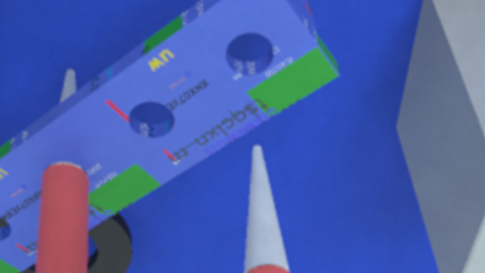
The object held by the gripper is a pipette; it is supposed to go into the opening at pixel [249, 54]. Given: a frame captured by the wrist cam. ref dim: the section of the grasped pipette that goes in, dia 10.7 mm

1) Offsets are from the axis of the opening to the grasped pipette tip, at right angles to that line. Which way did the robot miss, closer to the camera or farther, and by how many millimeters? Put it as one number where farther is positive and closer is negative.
+27.0 mm

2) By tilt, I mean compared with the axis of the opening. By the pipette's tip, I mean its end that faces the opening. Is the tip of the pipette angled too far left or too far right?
Too far right

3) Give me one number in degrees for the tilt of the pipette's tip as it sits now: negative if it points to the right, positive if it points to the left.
-3°
